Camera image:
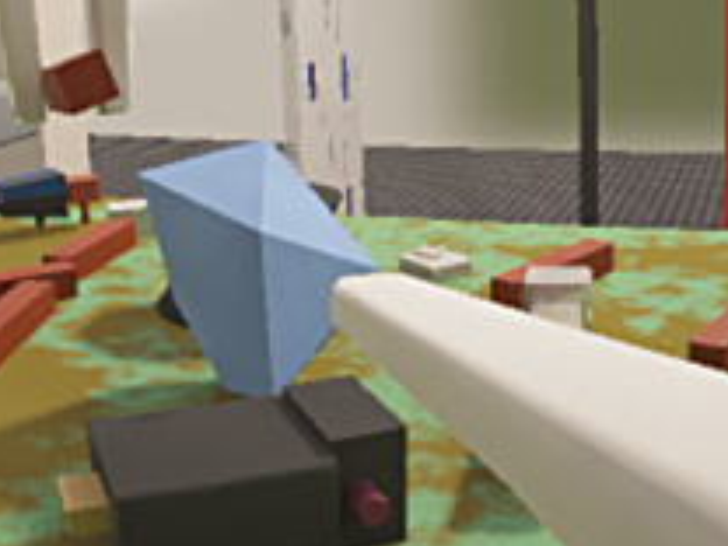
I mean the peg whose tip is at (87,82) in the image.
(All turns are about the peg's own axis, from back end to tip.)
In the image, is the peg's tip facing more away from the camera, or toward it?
Toward
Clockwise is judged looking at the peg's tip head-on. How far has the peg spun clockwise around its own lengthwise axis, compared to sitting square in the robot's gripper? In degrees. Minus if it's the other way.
-16.7
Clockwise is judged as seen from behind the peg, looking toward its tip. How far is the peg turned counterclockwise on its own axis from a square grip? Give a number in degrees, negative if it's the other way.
-16.7
